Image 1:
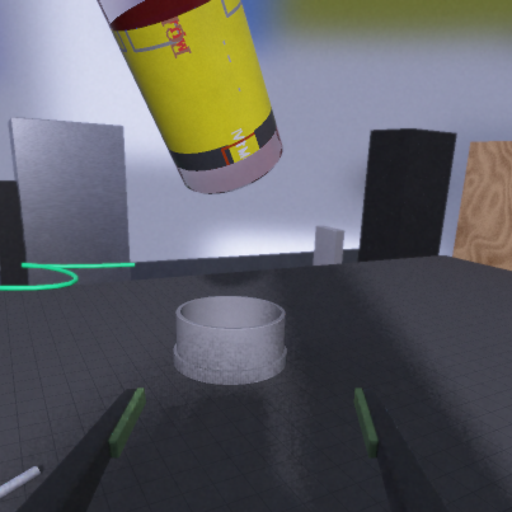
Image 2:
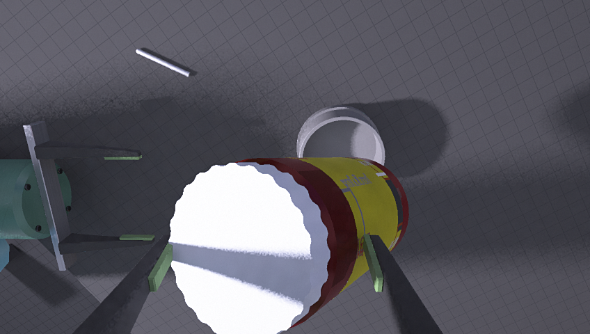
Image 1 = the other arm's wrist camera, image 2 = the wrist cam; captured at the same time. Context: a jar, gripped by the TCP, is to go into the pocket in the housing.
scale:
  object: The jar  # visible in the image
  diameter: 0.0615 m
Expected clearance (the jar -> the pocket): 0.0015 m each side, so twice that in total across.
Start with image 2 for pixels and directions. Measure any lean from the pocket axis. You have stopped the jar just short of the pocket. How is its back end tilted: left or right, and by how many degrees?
Left, 21°
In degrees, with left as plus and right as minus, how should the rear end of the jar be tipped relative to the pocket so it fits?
-21°
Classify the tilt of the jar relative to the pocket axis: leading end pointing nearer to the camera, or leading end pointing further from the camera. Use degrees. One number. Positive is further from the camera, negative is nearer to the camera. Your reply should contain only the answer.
27
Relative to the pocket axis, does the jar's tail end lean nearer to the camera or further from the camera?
nearer
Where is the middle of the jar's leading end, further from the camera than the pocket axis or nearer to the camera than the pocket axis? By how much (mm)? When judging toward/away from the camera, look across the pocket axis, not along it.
nearer, 0.8 mm
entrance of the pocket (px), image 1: (231, 310)
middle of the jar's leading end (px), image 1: (233, 164)
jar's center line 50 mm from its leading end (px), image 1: (200, 78)
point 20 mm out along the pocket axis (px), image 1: (232, 280)
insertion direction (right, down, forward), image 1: [-0.05, 0.95, 0.29]
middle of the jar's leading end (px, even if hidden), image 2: (357, 209)
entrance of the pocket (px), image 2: (342, 158)
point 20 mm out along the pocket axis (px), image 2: (345, 167)
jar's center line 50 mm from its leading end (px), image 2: (321, 221)
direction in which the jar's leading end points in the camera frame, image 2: [0.48, -0.02, 0.88]
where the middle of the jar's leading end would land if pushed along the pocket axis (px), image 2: (340, 158)
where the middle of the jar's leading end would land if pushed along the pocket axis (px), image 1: (230, 311)
